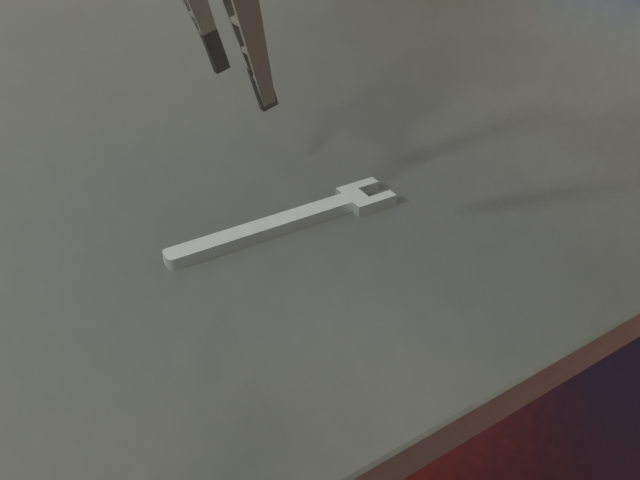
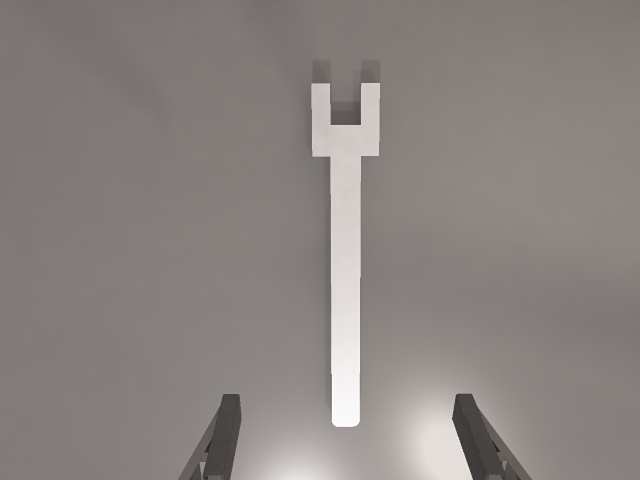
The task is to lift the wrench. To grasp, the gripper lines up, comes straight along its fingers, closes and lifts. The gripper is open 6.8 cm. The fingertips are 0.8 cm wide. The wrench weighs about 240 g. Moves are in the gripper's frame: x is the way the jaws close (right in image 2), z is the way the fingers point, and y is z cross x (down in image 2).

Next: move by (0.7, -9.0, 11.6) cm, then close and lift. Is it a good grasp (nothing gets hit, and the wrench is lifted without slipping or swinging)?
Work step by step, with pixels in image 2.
Open fingertips: (280, 74) and (426, 75)
Their height above the table: 2.8 cm
Way in: clear.
Between the pads: nothing. They close 6.7 cm to the side of it.
Answer: No
